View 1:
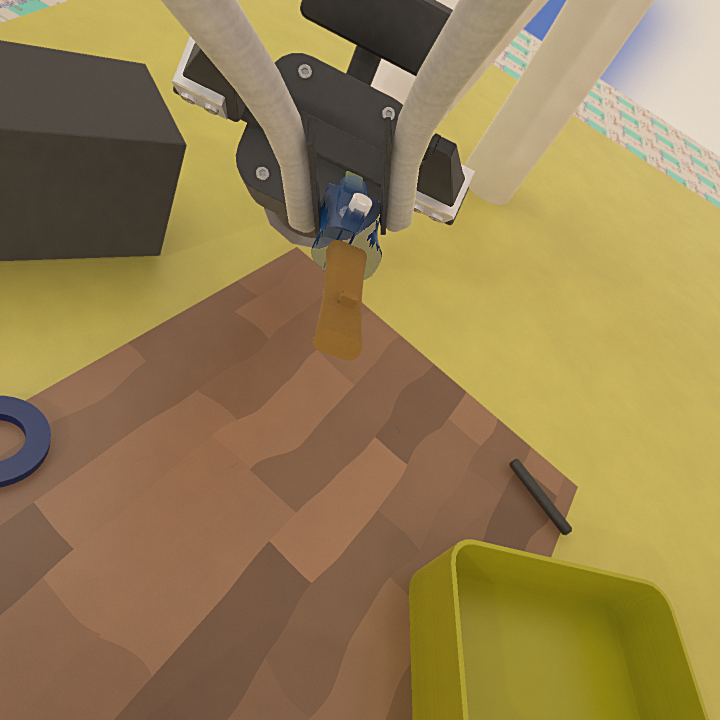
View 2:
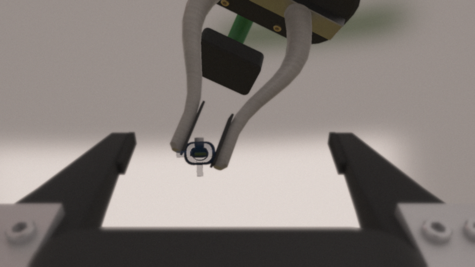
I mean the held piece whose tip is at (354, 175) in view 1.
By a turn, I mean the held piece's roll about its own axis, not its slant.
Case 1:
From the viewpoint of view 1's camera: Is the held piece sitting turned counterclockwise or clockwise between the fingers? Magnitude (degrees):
Clockwise, 25°
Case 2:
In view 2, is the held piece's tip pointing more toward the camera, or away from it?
Toward
